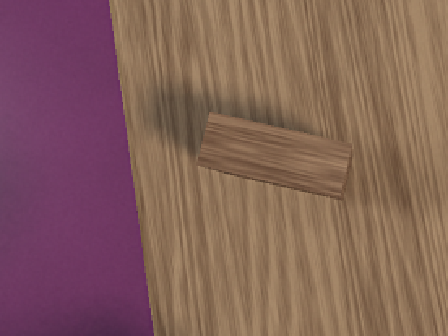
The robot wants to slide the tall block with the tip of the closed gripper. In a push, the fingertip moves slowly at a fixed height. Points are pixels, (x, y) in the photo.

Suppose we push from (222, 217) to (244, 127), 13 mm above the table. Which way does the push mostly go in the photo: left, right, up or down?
up

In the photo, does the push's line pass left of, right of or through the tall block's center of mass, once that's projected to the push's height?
Left of it

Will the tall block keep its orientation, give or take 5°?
No.
